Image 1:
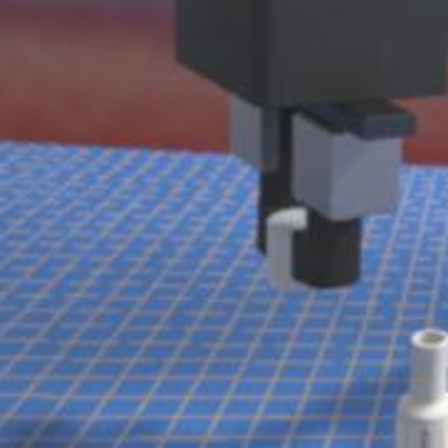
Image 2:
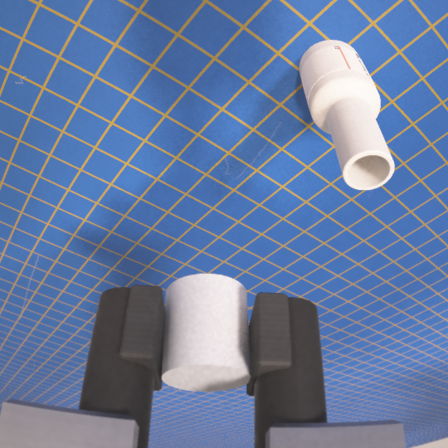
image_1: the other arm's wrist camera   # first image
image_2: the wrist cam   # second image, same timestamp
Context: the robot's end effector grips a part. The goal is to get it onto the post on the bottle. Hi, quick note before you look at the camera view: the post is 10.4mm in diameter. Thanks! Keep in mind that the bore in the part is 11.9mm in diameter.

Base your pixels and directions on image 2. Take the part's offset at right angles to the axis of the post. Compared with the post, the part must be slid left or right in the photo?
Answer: Right
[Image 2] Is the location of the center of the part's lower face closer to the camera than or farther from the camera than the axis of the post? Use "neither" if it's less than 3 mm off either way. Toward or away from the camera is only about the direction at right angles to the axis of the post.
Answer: Farther
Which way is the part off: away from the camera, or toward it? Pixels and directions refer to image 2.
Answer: away
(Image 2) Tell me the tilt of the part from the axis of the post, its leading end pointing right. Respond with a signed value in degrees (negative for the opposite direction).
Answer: -1.2
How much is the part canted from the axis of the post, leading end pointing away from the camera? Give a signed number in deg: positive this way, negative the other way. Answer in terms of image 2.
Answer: -1.5
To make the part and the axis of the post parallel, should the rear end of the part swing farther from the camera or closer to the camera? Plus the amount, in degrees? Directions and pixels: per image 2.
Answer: Closer, 1.5°
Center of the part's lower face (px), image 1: (300, 279)
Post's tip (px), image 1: (430, 338)
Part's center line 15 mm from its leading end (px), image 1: (300, 232)
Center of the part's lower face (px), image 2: (206, 294)
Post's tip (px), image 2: (369, 171)
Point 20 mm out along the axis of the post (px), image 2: (395, 256)
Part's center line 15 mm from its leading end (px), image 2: (206, 361)
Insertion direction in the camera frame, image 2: [0.00, -0.81, 0.59]
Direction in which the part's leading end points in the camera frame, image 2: [-0.03, -0.82, 0.57]
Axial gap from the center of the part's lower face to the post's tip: 12.8 mm
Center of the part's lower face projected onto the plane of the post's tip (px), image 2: (208, 245)
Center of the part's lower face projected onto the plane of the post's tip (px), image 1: (299, 319)
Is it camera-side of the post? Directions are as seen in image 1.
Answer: No.
